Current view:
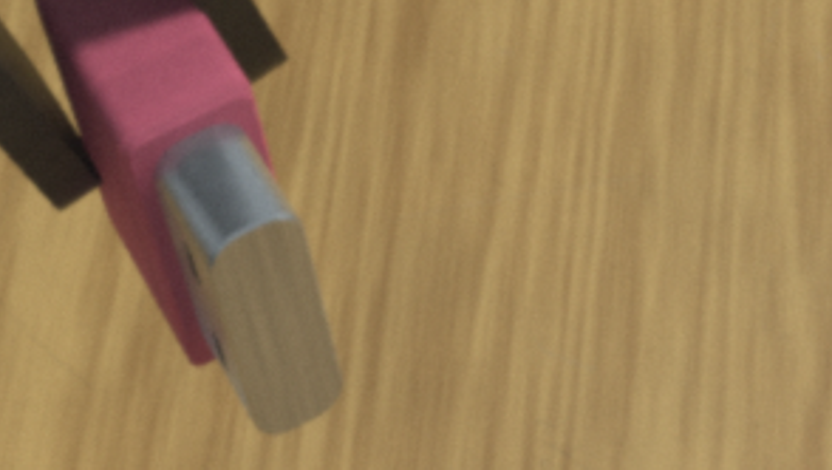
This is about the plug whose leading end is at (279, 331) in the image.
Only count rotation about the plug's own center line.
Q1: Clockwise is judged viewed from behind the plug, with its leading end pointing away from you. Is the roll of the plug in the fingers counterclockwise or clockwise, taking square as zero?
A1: counterclockwise
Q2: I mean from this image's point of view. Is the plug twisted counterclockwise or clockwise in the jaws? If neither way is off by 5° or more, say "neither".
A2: clockwise
